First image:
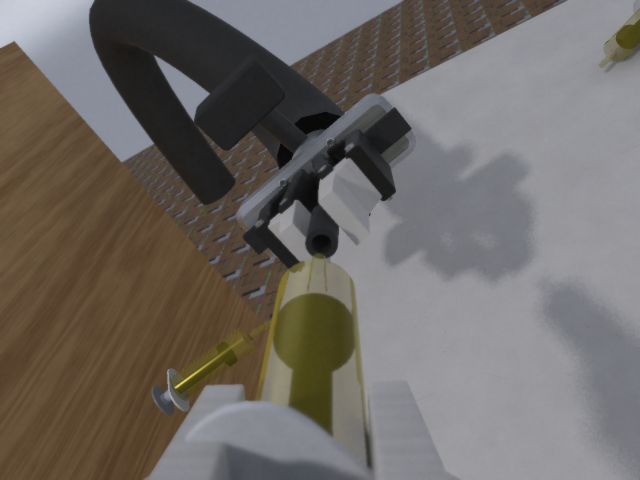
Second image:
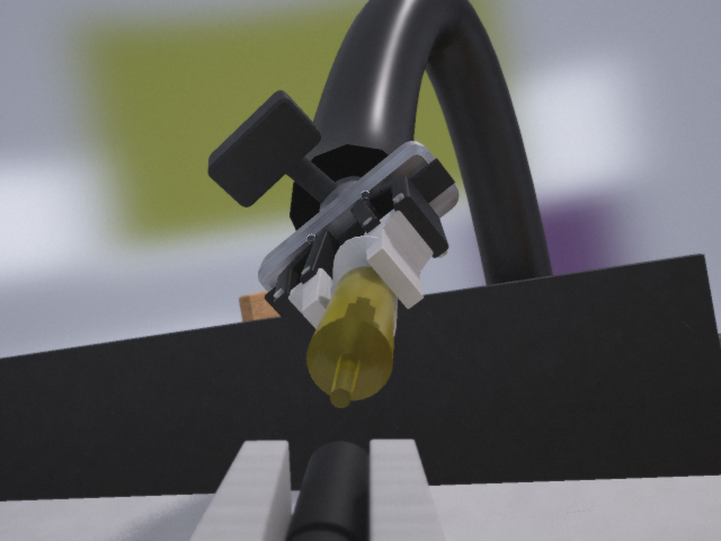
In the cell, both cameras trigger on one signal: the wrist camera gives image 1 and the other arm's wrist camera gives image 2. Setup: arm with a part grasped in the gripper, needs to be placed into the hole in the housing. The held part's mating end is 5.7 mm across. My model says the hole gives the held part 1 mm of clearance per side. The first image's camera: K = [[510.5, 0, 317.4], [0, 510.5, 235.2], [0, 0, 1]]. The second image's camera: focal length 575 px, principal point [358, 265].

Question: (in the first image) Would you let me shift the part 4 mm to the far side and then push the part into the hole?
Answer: Not yet. Swing the part's back end 2.1 degrees left, pivoting on its tip. Then make that move, and guide it straight in.
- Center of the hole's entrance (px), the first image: [321, 243]
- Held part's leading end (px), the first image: [318, 259]
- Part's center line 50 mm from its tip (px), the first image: [313, 349]
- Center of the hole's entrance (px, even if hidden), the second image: [341, 472]
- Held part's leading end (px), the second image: [340, 398]
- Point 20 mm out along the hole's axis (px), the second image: [352, 418]
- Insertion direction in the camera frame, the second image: [-0.09, 0.22, -0.97]
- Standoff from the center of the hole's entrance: 23 mm
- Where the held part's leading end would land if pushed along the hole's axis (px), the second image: [325, 457]
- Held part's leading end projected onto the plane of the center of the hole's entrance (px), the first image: [322, 233]
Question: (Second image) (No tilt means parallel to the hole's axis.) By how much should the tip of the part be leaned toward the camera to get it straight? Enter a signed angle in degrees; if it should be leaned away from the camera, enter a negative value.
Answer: -2.1°
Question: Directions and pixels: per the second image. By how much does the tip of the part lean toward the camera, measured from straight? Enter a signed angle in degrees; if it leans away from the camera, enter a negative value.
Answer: 2.1°
